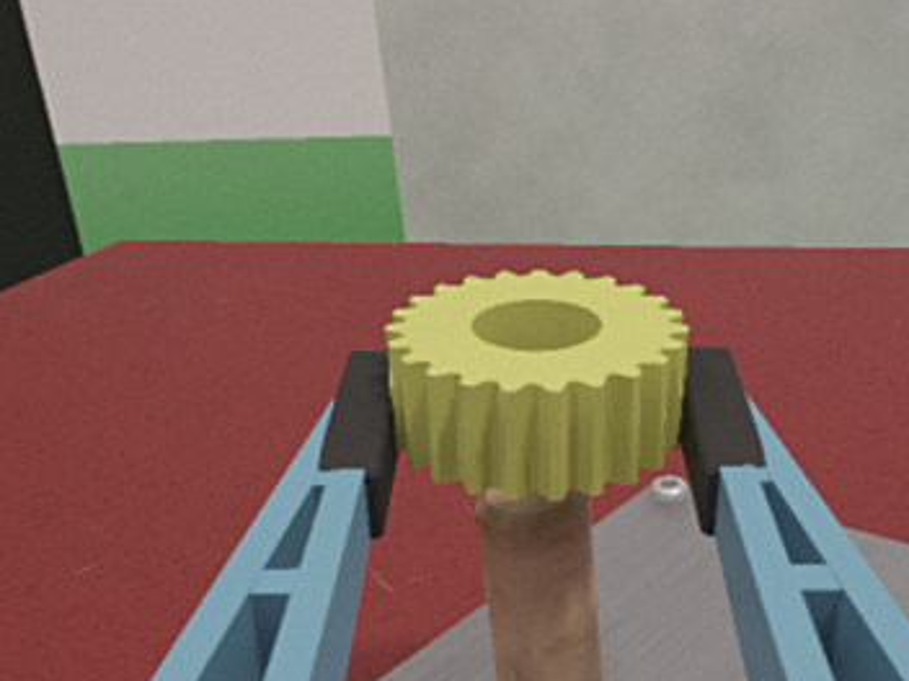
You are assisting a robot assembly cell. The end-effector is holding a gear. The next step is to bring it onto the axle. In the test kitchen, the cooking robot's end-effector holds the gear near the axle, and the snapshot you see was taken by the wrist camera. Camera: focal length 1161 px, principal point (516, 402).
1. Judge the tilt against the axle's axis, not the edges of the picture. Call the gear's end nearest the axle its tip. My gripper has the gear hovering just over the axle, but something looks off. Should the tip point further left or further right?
Further right.

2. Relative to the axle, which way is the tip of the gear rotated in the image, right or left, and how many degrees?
Left, 5 degrees

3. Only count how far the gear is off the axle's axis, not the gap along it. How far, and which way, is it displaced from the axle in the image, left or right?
1.5 mm right

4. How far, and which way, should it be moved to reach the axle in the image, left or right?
1.5 mm left

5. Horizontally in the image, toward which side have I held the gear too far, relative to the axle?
The right.

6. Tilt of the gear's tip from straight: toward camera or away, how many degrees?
Away, 4°

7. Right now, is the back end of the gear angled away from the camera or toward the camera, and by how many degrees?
Toward the camera, 4 degrees

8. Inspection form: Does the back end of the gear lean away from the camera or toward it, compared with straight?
The back end leans 4° toward the camera.
